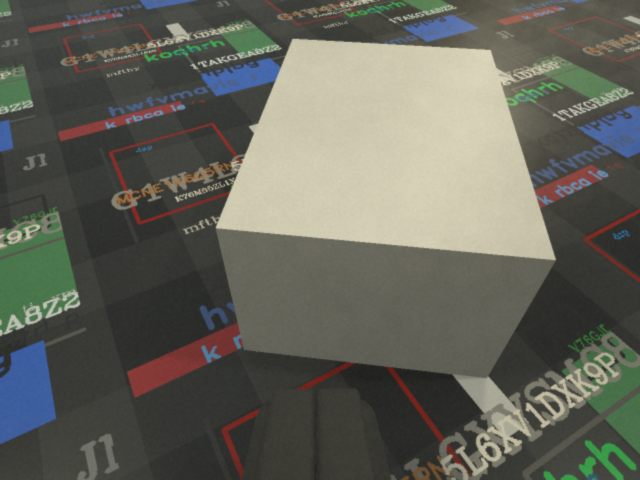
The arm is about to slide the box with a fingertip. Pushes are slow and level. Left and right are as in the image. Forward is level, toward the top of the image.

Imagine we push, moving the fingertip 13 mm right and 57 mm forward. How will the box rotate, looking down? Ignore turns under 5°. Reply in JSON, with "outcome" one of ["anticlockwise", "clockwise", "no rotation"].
{"outcome": "no rotation"}

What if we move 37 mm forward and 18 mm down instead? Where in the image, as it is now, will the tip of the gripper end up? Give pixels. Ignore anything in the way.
(316, 338)
